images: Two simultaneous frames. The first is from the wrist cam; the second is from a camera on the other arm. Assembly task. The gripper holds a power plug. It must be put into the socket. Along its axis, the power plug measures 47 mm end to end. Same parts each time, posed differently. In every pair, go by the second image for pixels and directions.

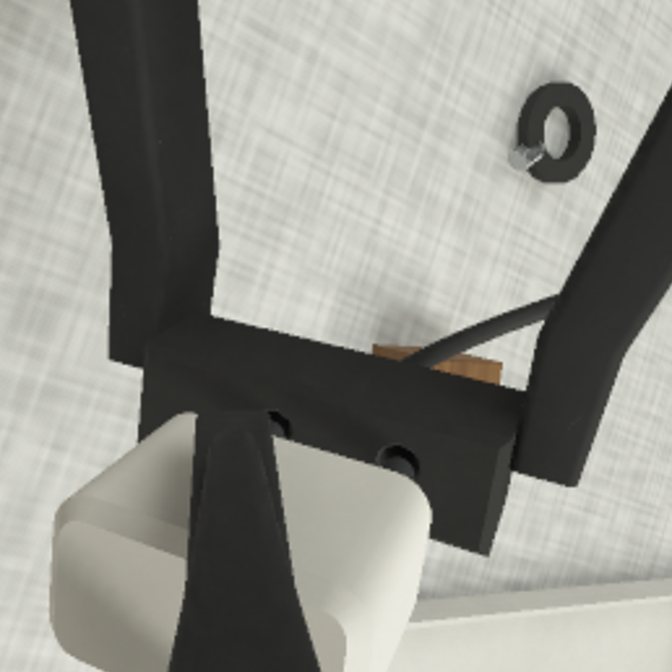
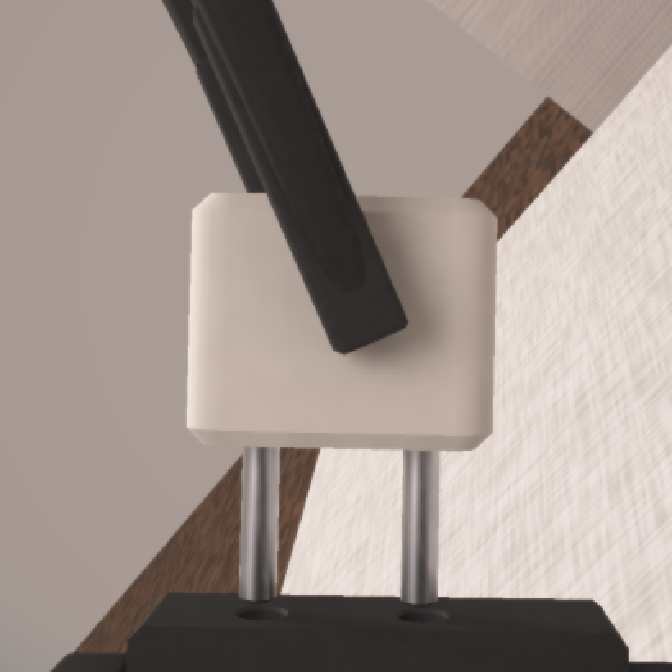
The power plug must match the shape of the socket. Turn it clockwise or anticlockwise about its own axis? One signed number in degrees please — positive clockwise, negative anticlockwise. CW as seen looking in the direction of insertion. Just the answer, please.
0.0
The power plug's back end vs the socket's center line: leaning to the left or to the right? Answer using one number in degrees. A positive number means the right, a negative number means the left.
0.3
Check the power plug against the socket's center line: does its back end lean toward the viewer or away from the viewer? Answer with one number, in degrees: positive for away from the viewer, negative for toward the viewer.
0.2
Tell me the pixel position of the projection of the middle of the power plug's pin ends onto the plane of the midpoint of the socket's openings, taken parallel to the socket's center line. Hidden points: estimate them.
(337, 613)

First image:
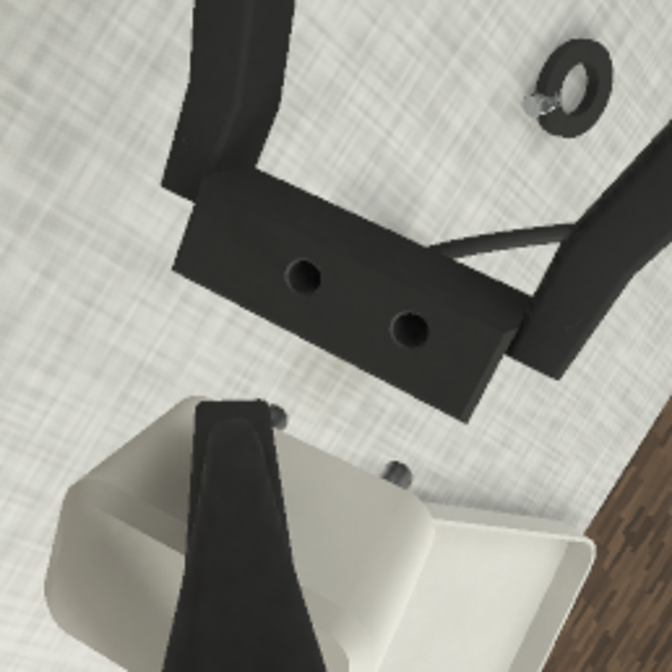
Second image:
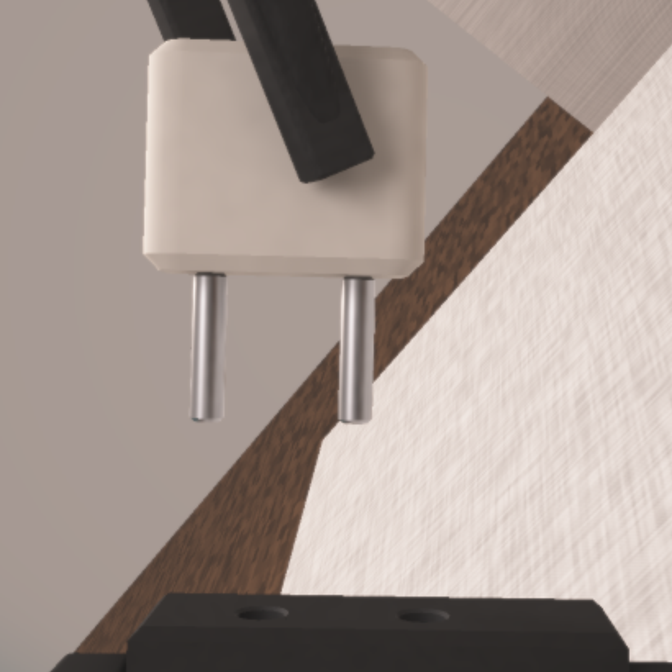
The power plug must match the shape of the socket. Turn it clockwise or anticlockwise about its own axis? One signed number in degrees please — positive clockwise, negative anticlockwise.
4.8
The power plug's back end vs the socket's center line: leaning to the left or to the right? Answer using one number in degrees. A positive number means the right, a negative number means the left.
0.4
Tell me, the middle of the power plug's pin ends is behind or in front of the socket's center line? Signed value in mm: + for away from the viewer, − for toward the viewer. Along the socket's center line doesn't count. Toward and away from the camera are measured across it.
13.3
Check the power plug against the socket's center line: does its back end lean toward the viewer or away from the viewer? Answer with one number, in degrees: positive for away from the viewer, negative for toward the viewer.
0.7
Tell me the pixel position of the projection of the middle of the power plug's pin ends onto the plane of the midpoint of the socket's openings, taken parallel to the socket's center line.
(278, 587)

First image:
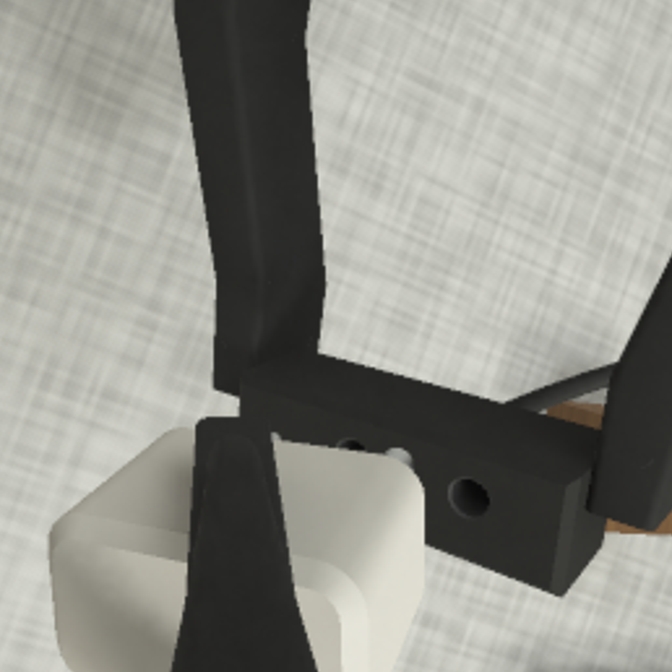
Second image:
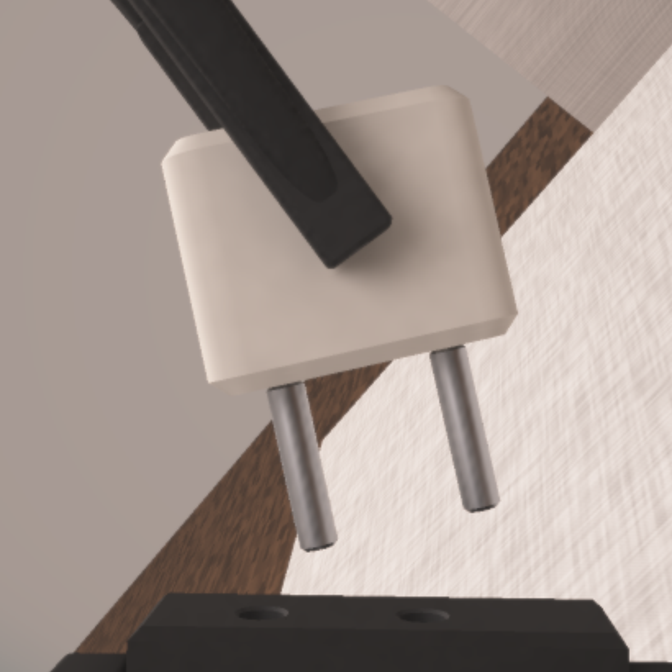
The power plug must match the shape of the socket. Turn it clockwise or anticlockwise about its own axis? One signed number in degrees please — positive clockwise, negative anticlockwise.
5.2
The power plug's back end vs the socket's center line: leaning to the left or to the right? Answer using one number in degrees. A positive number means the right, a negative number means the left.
-13.4
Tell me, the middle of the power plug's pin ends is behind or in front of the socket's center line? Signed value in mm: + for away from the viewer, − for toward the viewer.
-5.7
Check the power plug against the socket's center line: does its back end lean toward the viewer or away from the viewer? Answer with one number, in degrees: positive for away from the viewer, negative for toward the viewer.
1.8
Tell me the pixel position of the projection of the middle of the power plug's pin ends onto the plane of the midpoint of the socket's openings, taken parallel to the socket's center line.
(400, 627)

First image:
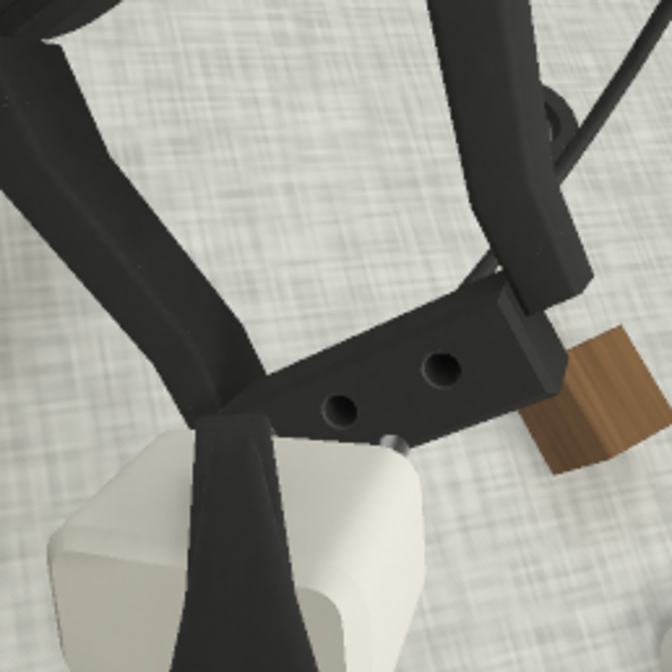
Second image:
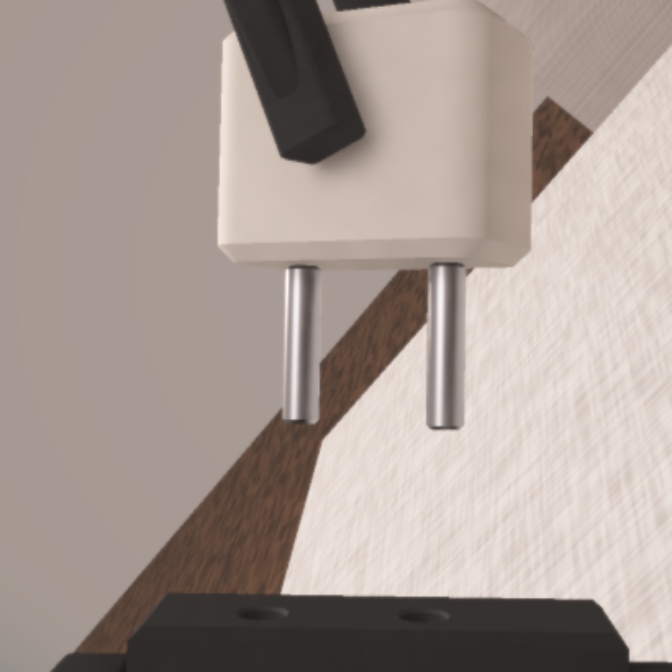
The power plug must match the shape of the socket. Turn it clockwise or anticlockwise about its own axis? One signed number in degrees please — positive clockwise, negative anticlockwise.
-25.9
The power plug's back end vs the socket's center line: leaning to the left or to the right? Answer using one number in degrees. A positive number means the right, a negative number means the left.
0.1
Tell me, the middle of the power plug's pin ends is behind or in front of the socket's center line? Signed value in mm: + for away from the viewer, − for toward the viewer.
-1.5
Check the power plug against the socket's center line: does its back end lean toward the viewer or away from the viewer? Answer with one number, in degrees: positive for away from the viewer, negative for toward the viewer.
2.6
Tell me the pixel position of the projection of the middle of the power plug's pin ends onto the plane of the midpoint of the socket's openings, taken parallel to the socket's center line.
(367, 617)

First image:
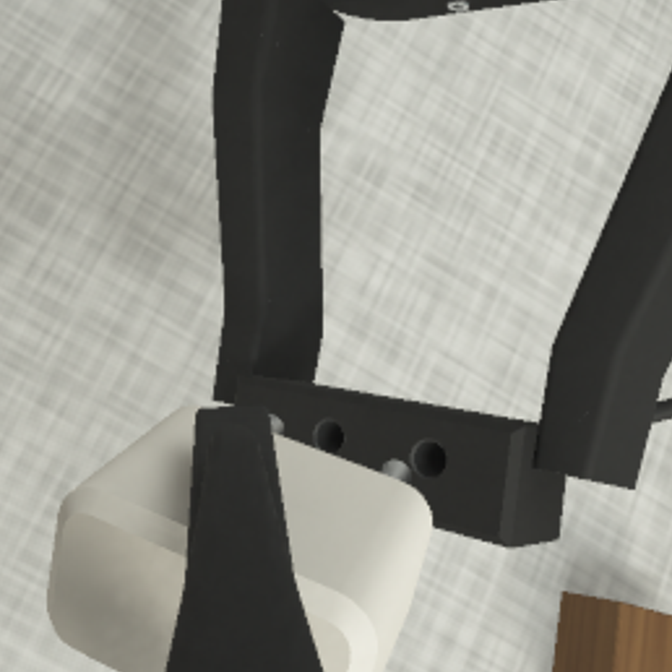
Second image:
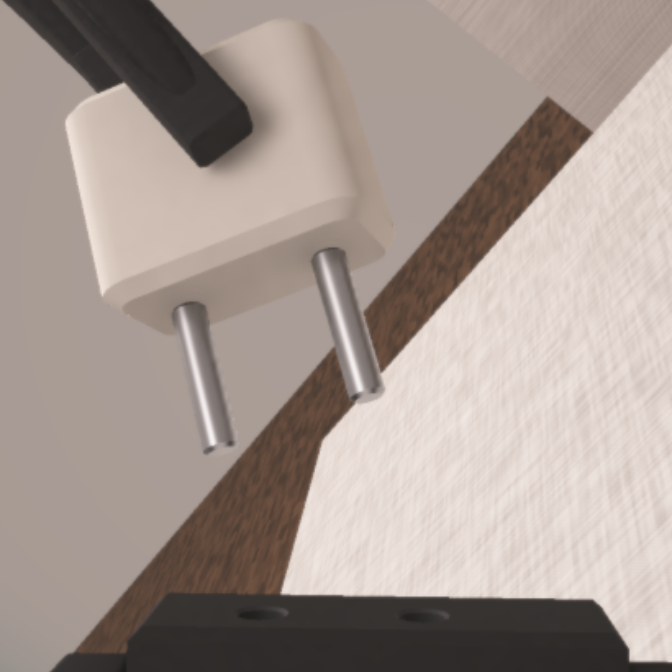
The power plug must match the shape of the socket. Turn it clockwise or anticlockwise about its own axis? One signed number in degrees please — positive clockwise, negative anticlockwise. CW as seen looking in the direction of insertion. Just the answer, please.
-13.7
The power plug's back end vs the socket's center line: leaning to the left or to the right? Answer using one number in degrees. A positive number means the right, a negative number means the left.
-15.6
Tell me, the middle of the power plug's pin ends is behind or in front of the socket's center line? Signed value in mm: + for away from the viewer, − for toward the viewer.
-0.4
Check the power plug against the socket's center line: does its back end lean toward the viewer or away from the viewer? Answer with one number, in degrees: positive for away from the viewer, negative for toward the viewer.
21.4
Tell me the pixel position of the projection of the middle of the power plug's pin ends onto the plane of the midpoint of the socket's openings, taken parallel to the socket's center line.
(291, 615)

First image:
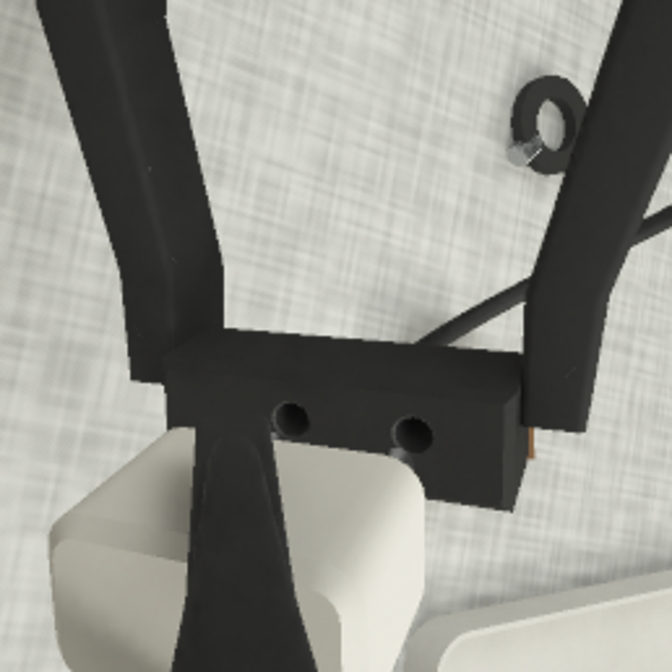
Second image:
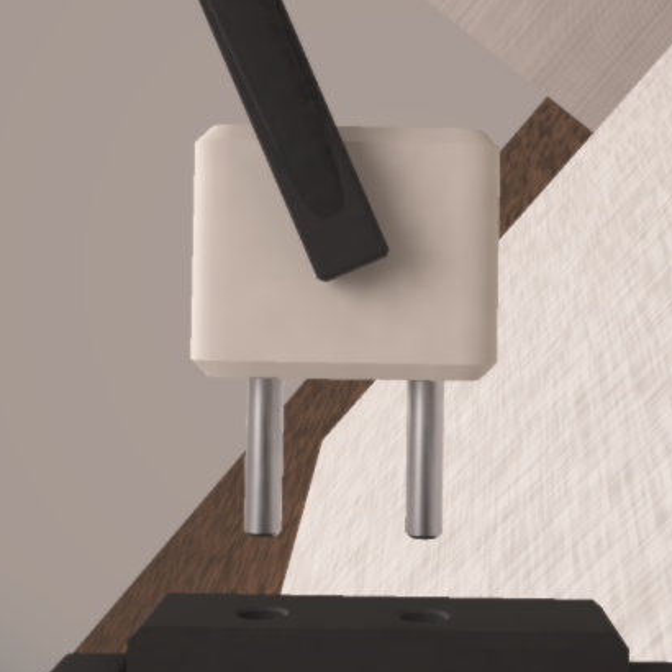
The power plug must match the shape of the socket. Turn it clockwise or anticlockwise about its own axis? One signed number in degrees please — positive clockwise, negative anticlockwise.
0.0
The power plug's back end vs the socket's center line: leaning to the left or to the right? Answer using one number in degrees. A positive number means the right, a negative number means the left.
0.0
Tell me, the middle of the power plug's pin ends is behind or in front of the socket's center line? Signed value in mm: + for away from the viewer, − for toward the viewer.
0.0
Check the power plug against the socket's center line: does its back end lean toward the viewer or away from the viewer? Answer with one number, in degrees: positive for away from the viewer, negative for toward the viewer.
0.0
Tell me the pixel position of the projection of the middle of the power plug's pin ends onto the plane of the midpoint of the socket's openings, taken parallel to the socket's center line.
(341, 614)
